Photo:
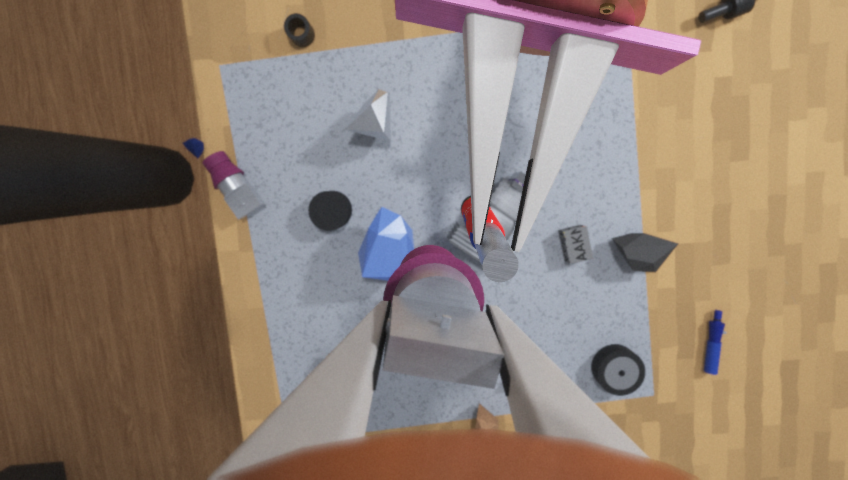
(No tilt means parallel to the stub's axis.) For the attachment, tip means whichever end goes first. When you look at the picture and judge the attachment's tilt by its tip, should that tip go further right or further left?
The tip should go further right.
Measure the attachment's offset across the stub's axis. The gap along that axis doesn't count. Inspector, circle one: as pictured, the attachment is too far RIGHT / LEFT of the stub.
Left
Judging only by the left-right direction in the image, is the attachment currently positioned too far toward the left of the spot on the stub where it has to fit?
Yes
